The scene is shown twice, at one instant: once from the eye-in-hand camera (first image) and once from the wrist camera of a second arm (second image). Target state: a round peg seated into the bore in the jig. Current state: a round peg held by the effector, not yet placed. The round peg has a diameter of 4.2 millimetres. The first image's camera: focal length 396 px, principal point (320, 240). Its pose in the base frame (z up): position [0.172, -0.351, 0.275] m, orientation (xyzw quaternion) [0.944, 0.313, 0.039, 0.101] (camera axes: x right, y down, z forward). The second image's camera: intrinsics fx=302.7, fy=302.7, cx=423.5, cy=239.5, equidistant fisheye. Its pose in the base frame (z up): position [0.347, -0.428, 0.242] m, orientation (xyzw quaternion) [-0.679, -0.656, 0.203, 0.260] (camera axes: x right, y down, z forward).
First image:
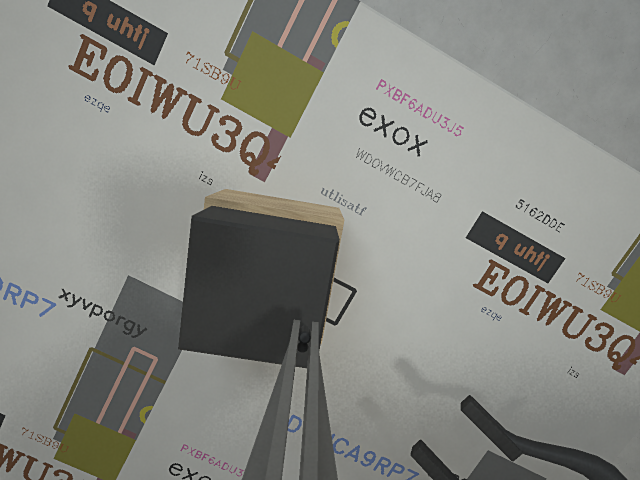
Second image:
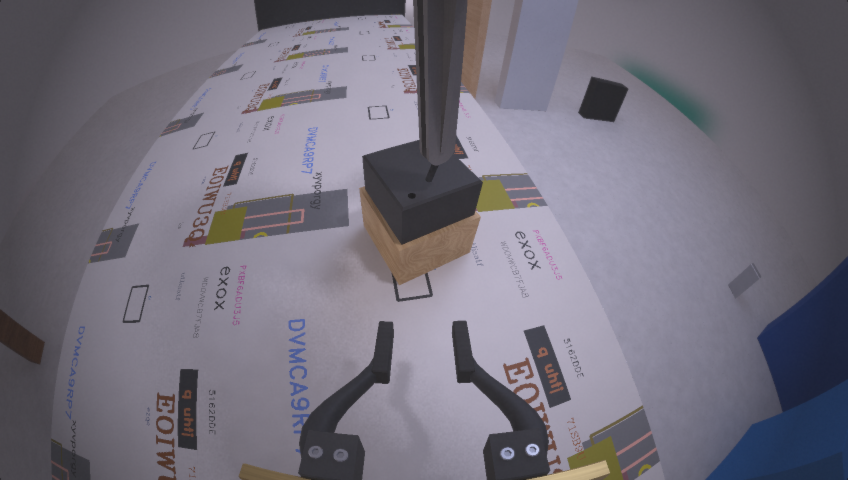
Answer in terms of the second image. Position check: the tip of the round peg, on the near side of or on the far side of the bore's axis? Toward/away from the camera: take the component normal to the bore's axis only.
Far side
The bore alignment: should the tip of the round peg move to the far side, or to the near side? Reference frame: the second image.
Near side
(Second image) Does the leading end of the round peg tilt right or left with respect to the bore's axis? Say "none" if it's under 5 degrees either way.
Left
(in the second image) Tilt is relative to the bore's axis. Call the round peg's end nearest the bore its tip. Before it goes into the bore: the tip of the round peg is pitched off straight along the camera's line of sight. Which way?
Toward the lens
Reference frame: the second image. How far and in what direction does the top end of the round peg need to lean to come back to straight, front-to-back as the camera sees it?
13° toward the camera
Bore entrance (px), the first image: (302, 347)
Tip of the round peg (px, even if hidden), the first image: (304, 330)
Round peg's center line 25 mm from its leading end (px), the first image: (304, 336)
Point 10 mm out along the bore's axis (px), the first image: (301, 358)
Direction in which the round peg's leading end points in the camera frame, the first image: [-0.04, 0.15, 0.99]
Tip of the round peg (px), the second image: (428, 180)
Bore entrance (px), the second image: (411, 195)
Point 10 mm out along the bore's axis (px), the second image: (412, 183)
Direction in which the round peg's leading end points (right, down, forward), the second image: [-0.35, 0.73, 0.59]
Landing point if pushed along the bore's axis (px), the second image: (427, 189)
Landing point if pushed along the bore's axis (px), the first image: (305, 323)
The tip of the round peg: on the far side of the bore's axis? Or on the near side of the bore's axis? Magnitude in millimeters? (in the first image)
Near side, 11.0 mm
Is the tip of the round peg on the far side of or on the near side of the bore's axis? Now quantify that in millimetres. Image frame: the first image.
Near side, 11.0 mm
